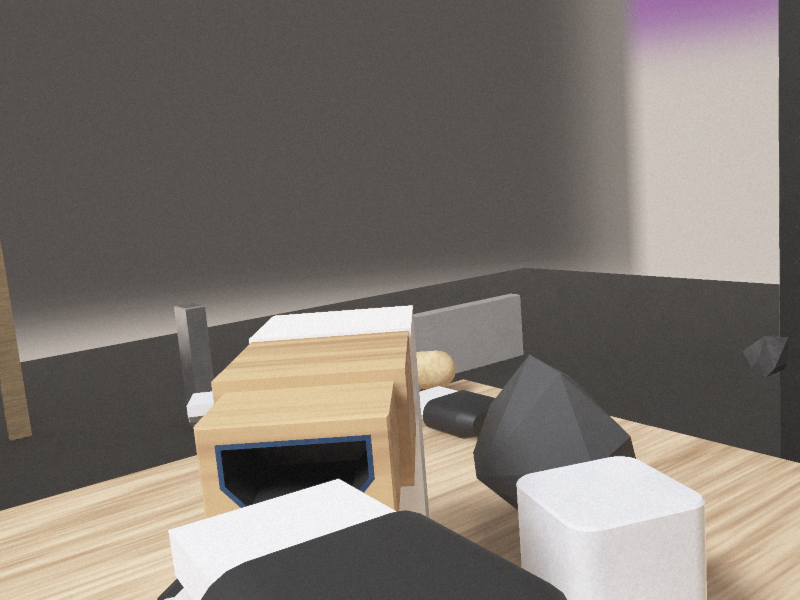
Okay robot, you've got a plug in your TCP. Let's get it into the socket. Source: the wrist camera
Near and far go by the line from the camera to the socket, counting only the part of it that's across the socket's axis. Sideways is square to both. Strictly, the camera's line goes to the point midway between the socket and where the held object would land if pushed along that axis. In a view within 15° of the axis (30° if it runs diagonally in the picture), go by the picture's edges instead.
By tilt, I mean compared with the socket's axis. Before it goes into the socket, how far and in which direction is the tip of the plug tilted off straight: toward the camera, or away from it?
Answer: 19° away from the camera
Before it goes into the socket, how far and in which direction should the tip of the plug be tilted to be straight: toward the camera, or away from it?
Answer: 19° toward the camera
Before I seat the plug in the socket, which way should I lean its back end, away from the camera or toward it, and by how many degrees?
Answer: Away from the camera, by 19 degrees.
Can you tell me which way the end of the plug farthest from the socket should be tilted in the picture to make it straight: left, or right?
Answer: Left
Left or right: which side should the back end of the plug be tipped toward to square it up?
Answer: Left
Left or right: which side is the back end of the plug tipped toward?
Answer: Right
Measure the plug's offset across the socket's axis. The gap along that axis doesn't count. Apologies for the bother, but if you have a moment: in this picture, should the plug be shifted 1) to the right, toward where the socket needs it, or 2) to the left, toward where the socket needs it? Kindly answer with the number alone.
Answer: 1
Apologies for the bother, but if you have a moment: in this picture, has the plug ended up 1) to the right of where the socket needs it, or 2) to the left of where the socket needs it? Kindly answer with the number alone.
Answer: 2
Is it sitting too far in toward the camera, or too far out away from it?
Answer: Too far in toward the camera
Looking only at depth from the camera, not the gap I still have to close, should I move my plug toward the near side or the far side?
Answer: Toward the far side.
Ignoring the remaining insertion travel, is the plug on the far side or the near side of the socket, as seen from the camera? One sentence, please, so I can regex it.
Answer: It is on the near side.
